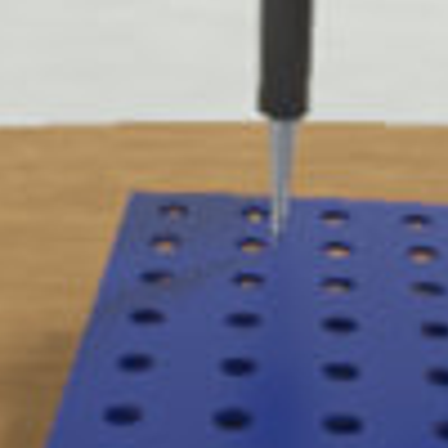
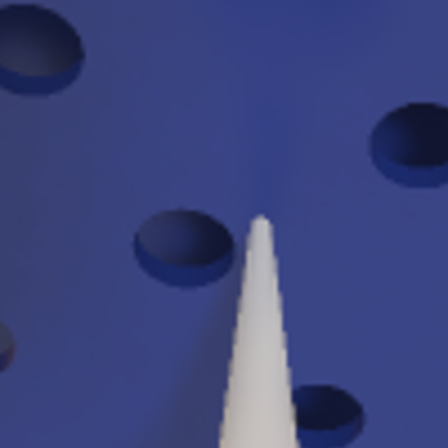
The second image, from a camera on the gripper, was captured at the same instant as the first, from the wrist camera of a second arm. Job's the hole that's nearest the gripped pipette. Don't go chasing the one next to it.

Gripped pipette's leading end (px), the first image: (278, 245)
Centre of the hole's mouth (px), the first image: (251, 244)
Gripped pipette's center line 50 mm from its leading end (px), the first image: (285, 65)
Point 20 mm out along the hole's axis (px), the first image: (252, 173)
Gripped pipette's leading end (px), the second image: (260, 225)
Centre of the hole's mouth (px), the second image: (184, 249)
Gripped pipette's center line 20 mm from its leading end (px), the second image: (259, 401)
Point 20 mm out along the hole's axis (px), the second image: (166, 417)
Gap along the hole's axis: 0 mm
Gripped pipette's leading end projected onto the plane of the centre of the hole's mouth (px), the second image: (261, 223)
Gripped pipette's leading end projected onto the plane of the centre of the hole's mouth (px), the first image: (278, 246)
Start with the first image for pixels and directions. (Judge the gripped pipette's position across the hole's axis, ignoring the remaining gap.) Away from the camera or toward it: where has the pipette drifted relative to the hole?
Toward it
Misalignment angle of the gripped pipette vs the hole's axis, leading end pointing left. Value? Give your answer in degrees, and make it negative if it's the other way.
1
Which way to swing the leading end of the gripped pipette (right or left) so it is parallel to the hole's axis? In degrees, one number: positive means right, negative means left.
1
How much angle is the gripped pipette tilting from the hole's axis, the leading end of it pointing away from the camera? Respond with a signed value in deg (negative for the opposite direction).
3
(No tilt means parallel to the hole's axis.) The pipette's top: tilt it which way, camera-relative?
Away from the camera.
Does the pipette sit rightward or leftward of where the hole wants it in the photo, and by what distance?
Rightward, 7 mm
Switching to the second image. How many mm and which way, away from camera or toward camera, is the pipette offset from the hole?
4 mm toward the camera.
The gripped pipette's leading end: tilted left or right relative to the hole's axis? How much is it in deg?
Left, 2°
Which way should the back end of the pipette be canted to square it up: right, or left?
It should be canted left.
